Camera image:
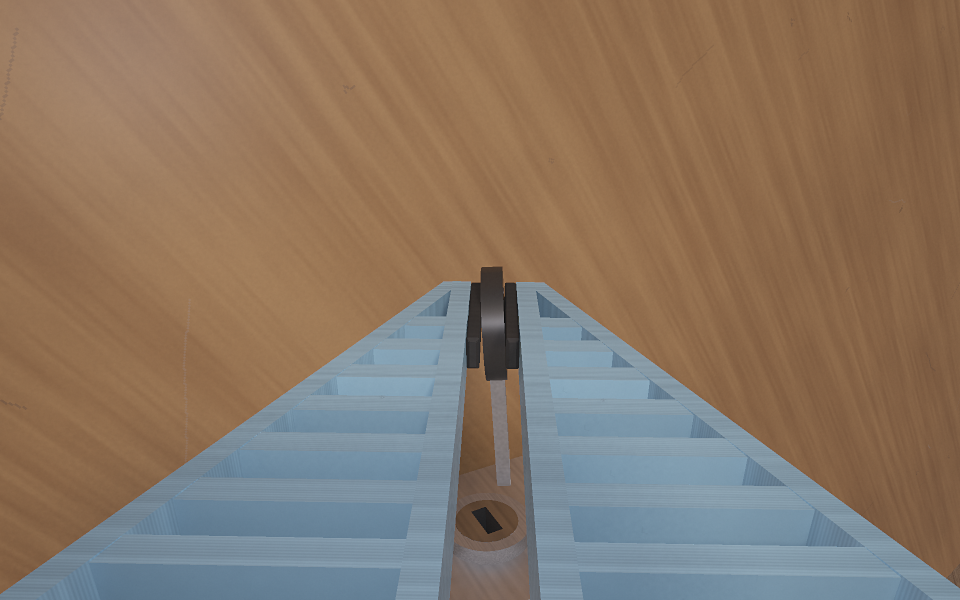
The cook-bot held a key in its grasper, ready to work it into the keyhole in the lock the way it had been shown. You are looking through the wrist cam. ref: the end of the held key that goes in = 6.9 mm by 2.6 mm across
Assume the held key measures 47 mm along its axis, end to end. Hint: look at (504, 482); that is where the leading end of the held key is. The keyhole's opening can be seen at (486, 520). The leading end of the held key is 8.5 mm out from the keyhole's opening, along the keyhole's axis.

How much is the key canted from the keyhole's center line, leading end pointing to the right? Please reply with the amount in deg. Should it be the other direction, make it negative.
+3
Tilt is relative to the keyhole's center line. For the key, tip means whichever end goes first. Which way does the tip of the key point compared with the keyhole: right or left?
Right
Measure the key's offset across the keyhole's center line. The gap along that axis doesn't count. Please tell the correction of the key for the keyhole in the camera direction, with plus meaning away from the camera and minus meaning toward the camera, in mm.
-1 mm
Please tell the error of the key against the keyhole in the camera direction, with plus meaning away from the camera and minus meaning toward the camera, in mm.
+1 mm
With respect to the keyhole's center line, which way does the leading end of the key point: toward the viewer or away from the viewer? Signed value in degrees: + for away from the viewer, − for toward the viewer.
+7
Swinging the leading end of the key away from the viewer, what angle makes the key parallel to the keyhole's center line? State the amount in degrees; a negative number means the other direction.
-7
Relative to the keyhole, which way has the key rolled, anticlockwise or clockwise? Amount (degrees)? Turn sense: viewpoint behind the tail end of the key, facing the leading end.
Clockwise, 28°
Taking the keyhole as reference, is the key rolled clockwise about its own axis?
Yes
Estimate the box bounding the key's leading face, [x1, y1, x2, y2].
[497, 478, 510, 486]
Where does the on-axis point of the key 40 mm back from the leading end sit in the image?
(493, 309)
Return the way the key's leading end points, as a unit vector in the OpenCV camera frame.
[0.06, 0.88, 0.48]
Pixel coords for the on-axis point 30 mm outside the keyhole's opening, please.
(484, 390)
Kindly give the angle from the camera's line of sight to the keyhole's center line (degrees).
51°
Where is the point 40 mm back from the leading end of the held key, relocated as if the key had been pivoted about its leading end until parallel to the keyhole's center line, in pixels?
(503, 296)
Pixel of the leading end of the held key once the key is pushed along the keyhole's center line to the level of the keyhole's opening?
(504, 516)
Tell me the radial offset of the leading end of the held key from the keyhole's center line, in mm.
4 mm
